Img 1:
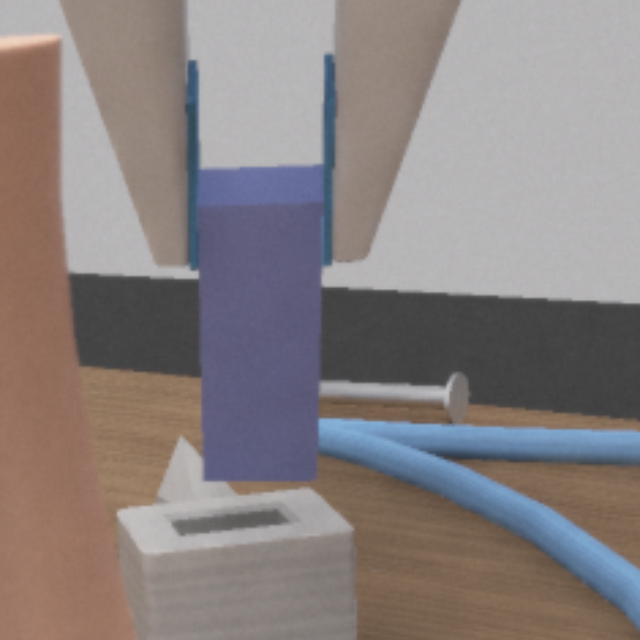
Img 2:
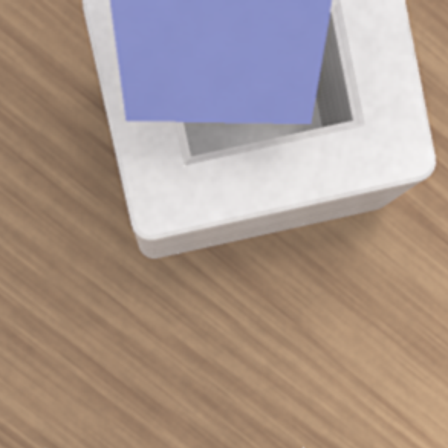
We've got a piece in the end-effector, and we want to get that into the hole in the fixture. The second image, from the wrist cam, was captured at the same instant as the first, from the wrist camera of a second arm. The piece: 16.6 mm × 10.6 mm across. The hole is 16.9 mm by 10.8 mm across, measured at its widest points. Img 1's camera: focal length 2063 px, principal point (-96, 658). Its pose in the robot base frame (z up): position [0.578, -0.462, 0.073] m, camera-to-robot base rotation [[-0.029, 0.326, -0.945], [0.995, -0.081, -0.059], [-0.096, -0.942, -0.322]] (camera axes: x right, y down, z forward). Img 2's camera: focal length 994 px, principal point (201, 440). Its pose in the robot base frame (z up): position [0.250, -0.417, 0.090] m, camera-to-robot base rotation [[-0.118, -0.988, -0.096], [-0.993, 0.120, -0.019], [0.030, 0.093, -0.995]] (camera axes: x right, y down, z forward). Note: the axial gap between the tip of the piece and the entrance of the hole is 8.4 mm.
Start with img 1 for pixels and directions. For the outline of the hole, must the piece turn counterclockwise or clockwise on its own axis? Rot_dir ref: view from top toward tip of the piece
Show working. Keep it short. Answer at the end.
Across its tip, its midline runs from (204, 461) to (316, 459)
Matched to the hole, that would run from (205, 468) to (314, 451)
So it's rolled about 14° clockwise
Final answer: Counterclockwise

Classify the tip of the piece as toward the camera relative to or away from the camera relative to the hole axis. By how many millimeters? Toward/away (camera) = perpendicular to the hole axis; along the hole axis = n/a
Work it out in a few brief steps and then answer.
Img 1: tip at (260, 460), hole at (231, 518)
Img 2: tip at (219, 71), hole at (261, 82)
Let g be the gap along the axis, d the offset away from img 1's camera, and s the offset to the right in img 1
s ≈ 4.6 mm
In img 1 it looks 8.4 mm out along the axis: 0.96 g + 0.27 d = 8.4
In img 2 it looks -0.4 mm out along the axis: 0.26 g - 0.91 d - 0.32 s = -0.4
Solving: g = 8.4 mm, d = 1.2 mm
Final answer: Away, 1.2 mm

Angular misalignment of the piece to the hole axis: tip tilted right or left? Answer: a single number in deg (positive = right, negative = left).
-2

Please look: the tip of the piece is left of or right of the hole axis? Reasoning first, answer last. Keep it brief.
Tip at (260, 460), hole at (231, 518)
Gap along the axis ≈ 8.4 mm
Pushed straight in, it lands at (262, 514)
Its miss has a component of 31.2 px right
Scale that way ≈ 6.7 px/mm
Offset = 31.2 / 6.7 = 4.7 mm
Final answer: Right

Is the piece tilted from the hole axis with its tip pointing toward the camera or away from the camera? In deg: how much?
Away, 21 degrees
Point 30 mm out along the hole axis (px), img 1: (222, 320)
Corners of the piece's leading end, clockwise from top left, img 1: (204, 440), (316, 439), (317, 480), (203, 481)
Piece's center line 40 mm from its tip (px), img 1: (260, 221)
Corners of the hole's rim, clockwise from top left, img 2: (167, 45), (333, 9), (354, 118), (191, 154)
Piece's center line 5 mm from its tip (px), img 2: (219, 35)
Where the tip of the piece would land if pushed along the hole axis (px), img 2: (215, 95)
